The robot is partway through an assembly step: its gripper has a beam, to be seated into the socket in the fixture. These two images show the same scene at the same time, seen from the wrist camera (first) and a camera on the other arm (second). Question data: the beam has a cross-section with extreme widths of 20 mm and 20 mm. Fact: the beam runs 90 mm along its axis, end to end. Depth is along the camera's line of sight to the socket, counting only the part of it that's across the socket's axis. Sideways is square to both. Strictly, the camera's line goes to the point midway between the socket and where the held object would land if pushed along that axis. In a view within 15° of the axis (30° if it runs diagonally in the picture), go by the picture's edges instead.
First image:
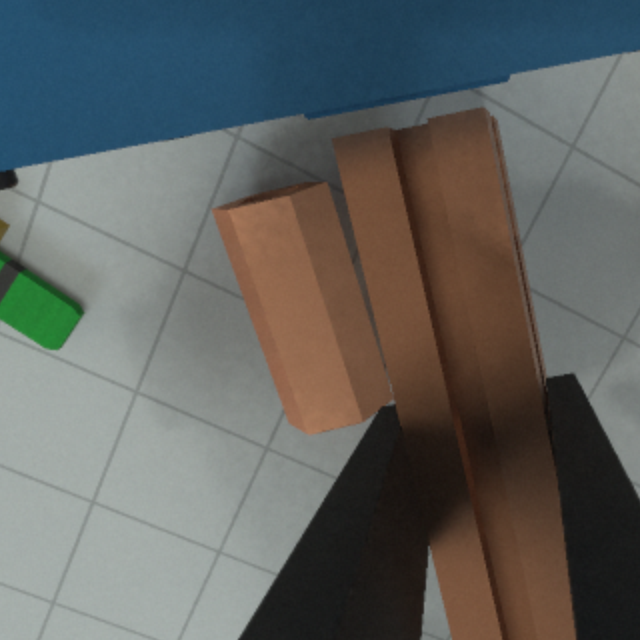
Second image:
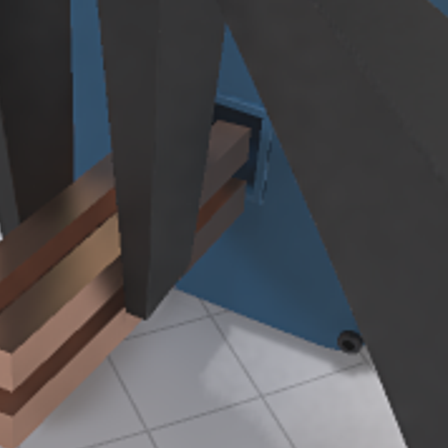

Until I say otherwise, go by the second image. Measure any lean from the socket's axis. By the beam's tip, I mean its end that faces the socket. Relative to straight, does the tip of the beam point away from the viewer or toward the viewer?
away

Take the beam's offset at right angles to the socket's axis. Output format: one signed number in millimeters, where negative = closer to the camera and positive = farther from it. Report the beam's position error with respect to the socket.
2

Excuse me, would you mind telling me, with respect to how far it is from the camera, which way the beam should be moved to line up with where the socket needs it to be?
Nearer the camera

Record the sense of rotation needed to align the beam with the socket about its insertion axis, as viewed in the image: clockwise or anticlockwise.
clockwise

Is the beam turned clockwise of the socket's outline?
No.
